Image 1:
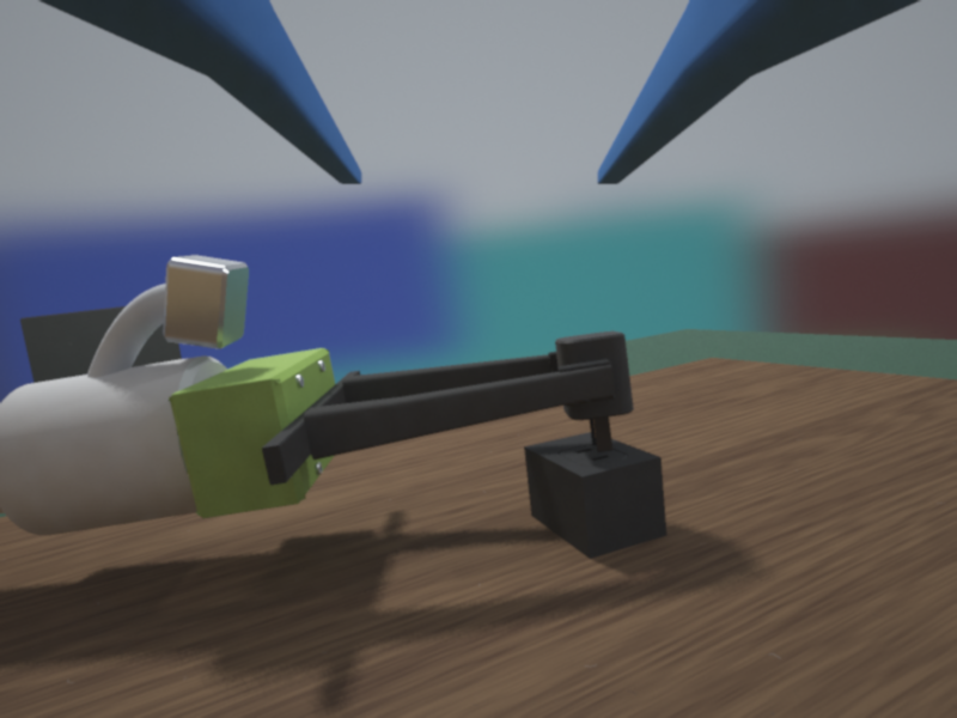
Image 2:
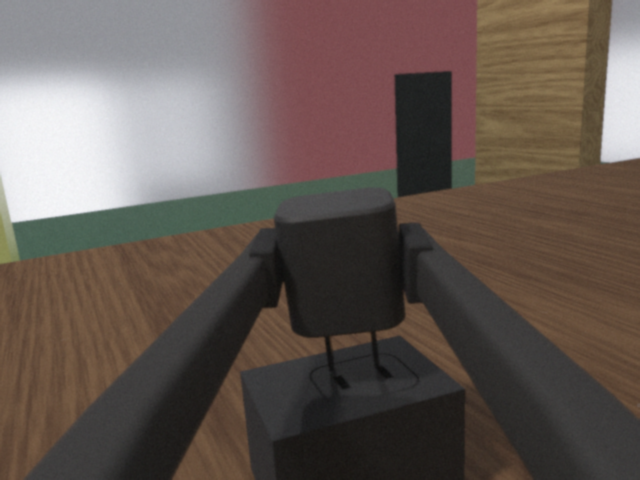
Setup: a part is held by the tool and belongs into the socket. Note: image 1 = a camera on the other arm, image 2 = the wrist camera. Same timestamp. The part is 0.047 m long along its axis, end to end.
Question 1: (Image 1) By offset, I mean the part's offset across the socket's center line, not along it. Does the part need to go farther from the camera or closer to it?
Closer to the camera, by 3 mm.

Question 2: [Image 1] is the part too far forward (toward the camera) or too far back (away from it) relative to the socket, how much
too far back, 3 mm

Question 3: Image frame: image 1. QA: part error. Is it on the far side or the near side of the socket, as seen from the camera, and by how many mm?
Far side, 3 mm

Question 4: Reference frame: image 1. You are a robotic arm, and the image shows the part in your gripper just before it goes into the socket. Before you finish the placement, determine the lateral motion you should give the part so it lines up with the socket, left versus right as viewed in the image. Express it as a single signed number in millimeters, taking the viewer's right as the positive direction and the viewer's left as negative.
-4 mm

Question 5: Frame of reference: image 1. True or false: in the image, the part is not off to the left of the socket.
True

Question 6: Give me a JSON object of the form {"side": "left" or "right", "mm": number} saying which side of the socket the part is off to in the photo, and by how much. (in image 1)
{"side": "right", "mm": 4}

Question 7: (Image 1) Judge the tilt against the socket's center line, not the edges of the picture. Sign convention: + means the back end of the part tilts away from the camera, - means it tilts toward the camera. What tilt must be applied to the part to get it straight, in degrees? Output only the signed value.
-3

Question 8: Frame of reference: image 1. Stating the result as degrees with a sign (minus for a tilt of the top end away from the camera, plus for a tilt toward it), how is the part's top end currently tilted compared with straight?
-3°

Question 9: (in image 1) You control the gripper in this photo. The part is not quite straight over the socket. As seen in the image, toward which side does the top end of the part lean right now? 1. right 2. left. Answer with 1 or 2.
2
